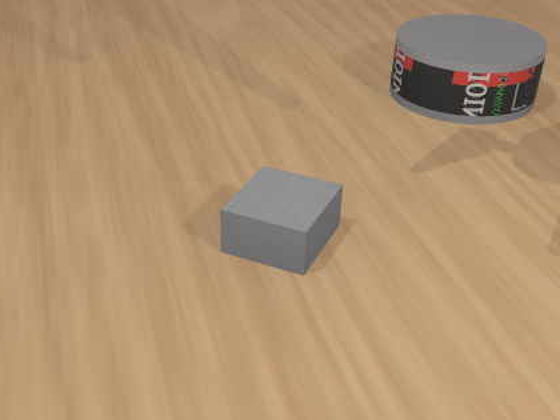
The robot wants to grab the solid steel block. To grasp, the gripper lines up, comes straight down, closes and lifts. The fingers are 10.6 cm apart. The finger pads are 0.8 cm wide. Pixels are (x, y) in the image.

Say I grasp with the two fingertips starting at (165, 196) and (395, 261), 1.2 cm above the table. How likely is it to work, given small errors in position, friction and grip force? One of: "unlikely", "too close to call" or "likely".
likely
